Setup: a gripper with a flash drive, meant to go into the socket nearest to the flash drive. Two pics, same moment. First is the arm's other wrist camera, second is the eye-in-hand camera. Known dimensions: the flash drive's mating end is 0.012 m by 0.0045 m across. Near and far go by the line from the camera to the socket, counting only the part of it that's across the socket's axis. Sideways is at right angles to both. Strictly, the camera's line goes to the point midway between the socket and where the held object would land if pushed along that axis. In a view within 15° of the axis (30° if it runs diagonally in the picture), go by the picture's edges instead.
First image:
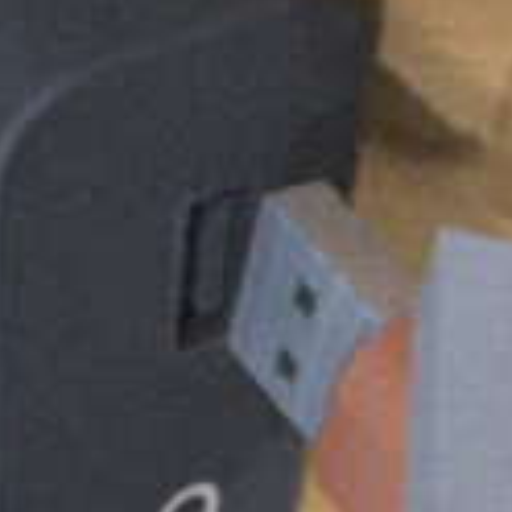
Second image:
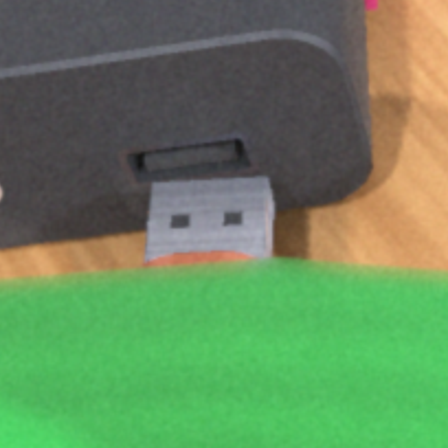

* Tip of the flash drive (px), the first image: (272, 262)
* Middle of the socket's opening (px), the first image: (213, 268)
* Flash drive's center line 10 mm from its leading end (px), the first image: (369, 370)
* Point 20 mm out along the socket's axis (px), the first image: (418, 478)
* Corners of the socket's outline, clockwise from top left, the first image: (188, 204), (254, 178), (236, 326), (174, 353)
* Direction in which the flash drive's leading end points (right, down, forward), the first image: [-0.60, -0.68, 0.43]
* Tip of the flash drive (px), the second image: (213, 192)
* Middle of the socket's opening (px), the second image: (188, 160)
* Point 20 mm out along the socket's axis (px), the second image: (182, 317)
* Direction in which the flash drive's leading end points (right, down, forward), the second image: [-0.04, -0.79, 0.61]
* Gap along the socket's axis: 3 mm
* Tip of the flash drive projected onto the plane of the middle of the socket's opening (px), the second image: (213, 169)
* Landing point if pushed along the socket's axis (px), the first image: (241, 231)
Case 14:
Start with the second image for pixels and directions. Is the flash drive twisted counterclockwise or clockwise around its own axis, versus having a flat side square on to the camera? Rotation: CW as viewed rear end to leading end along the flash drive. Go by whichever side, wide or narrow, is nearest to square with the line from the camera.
Counterclockwise
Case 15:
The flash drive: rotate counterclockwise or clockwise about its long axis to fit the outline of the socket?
Counterclockwise
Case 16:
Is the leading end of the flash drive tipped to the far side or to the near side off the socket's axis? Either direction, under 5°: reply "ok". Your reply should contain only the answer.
ok
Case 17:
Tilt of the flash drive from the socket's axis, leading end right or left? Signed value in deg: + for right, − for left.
2
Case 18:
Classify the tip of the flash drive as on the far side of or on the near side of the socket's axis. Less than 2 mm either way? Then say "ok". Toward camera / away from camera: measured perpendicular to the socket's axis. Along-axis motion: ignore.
ok
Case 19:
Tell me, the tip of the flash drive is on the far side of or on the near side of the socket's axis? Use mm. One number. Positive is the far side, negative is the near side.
1
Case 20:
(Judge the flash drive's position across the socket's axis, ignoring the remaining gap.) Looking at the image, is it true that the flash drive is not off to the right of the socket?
No
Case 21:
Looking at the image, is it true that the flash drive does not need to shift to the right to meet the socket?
Yes
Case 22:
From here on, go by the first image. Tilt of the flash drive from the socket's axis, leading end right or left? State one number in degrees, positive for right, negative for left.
3
